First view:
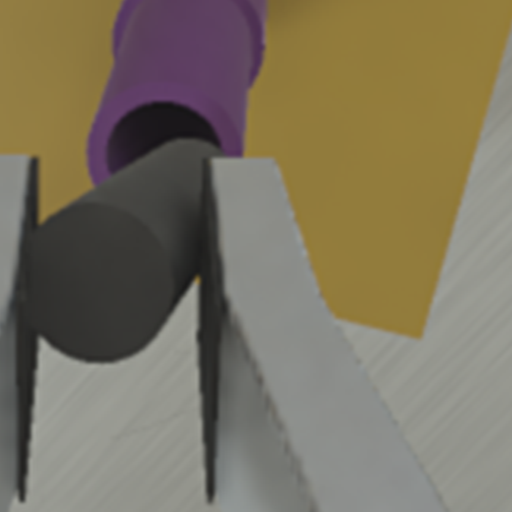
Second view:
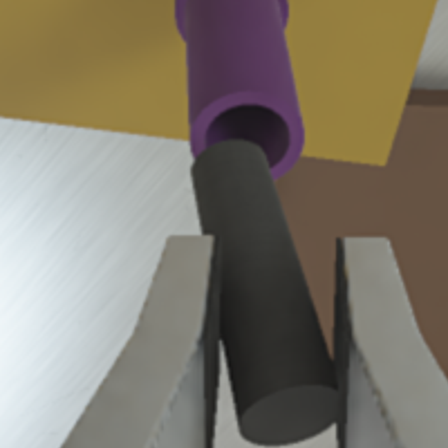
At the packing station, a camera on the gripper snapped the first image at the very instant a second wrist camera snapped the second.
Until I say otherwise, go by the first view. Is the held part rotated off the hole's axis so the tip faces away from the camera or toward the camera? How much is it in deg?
Away, 11°
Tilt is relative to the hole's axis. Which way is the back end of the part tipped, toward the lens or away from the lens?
Toward the lens
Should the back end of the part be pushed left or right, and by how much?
Right, 9°
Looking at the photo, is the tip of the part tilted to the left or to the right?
To the right.
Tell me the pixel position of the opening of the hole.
(164, 156)
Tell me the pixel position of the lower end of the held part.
(189, 191)
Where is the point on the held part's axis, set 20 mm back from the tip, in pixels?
(154, 225)
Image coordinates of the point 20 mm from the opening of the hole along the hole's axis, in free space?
(150, 222)
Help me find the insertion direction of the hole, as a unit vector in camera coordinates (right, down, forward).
[0.10, -0.19, 0.98]
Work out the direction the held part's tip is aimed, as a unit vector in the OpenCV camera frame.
[0.22, 0.02, 0.97]
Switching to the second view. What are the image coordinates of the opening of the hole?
(247, 140)
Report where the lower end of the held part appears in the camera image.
(228, 166)
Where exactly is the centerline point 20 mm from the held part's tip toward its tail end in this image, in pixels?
(253, 264)
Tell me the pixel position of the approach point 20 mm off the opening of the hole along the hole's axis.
(256, 213)
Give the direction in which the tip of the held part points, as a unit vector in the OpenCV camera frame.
[-0.23, -0.64, 0.73]
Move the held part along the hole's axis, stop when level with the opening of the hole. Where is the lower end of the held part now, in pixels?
(225, 137)
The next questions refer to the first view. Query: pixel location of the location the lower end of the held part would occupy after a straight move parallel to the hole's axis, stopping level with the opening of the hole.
(193, 164)
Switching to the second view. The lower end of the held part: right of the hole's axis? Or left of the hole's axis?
Left
